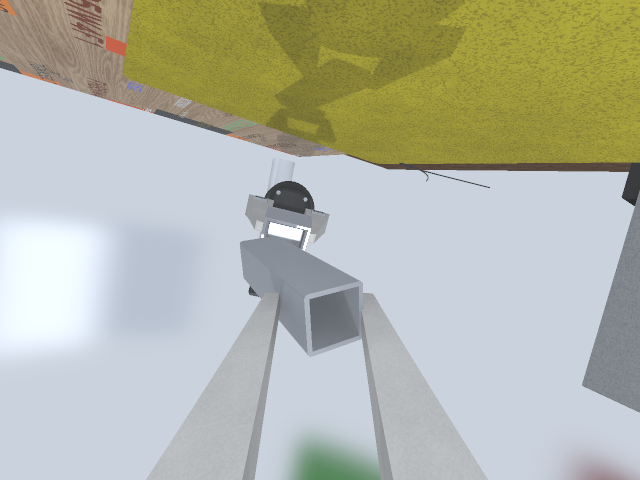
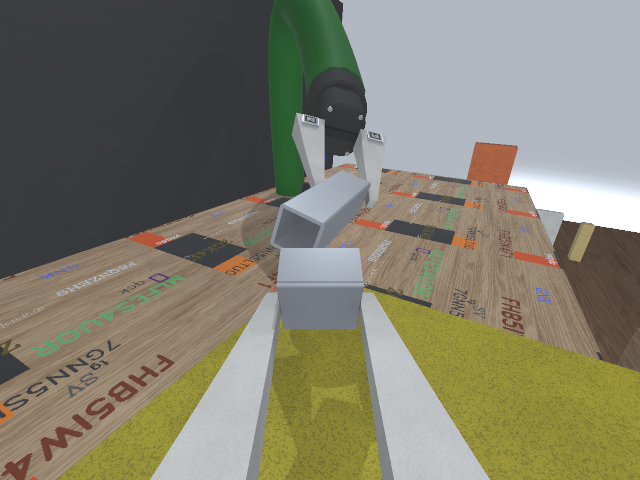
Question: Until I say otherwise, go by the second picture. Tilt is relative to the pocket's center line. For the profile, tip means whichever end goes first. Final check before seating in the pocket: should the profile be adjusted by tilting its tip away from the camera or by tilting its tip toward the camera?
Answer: It should be adjusted by tilting its tip 21.8° away from the camera.

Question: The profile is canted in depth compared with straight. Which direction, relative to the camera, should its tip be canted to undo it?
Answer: Away from the camera

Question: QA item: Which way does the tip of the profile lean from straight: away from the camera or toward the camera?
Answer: The tip leans 21.8° toward the camera.

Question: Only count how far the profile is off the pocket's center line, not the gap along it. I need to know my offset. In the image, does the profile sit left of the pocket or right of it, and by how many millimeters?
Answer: Left of it, 14.4 mm

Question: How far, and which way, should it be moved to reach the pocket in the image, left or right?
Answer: 14.4 mm right

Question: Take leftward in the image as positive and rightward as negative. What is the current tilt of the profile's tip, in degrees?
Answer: 23.1°

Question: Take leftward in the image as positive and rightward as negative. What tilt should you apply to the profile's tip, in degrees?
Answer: -23.1°
